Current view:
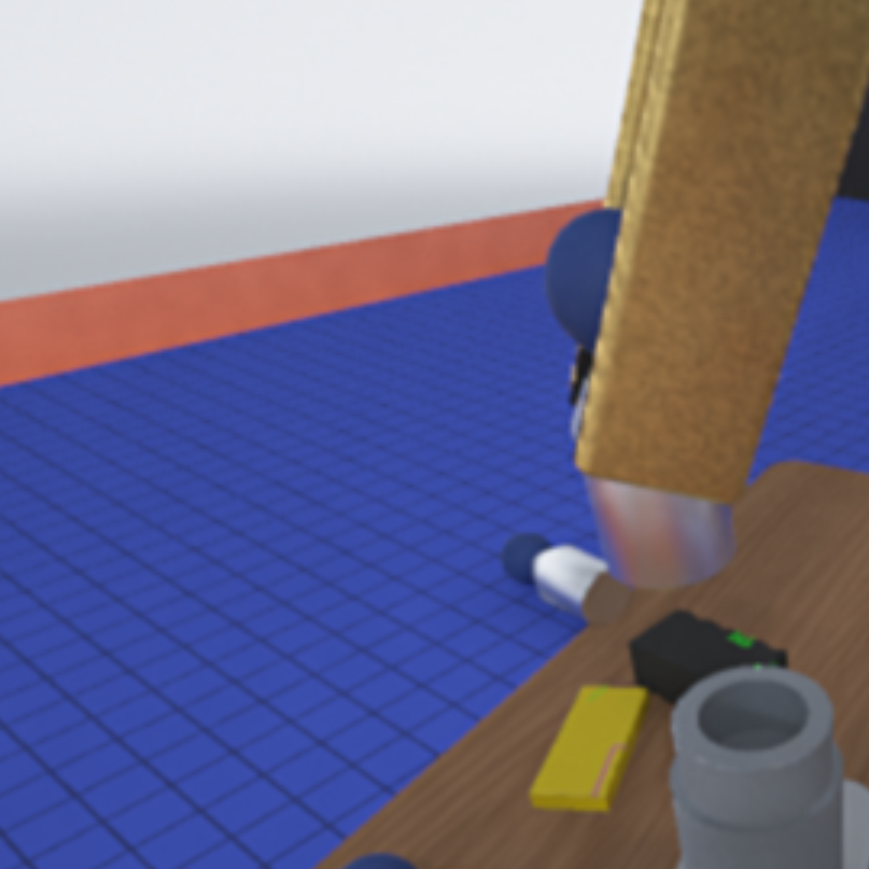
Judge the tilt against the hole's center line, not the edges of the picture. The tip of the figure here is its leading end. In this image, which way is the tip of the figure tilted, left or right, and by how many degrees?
Right, 3 degrees
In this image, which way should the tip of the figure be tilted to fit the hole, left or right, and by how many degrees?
Left, 3 degrees
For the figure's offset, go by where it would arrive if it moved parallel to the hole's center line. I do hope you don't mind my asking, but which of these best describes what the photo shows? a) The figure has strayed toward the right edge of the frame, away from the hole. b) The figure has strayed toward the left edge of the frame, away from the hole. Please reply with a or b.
b
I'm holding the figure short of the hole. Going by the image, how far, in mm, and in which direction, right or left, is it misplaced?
11.5 mm, left
